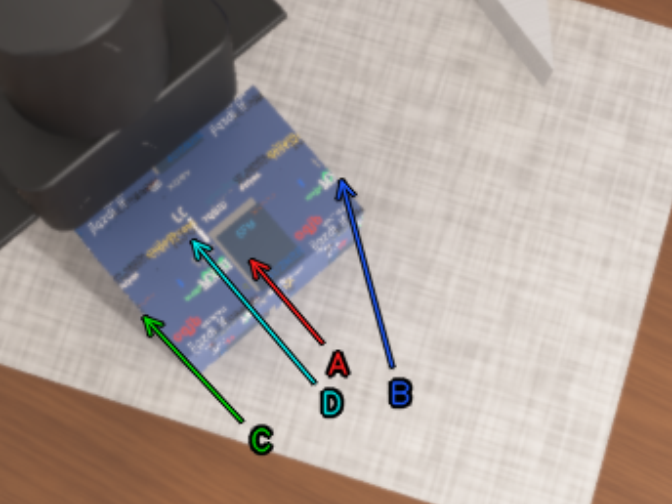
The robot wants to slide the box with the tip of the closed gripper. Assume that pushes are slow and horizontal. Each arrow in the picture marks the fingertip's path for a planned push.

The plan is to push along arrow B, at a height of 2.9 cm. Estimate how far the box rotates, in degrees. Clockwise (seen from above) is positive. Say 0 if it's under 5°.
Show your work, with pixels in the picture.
The push goes from (392, 366) to (341, 181).
In the picture, it goes mostly up.
The center of mass is at (223, 236).
The push's line passes right of the center of mass.
Pushing up, right of the center of mass, turns it counterclockwise.
Answer: -29
